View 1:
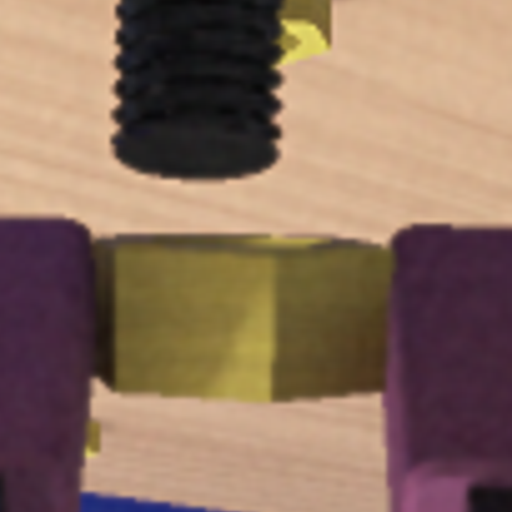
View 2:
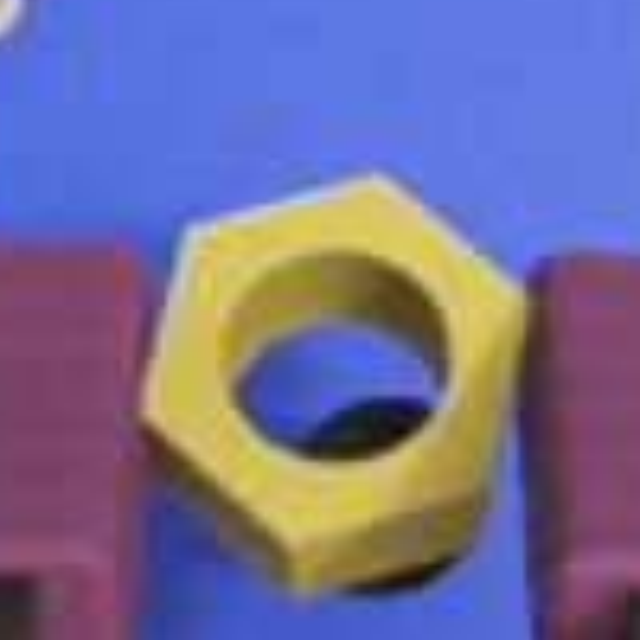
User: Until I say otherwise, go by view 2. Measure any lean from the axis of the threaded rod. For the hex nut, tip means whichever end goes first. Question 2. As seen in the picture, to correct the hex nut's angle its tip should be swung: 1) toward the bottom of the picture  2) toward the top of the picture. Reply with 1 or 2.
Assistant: 2
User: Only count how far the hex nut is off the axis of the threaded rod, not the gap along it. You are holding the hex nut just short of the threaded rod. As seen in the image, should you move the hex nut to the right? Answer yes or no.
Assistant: Yes
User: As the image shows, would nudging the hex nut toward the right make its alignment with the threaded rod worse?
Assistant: No
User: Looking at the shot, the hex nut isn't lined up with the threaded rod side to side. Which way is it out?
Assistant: Left
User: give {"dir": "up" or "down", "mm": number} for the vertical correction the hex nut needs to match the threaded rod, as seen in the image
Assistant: {"dir": "down", "mm": 3}
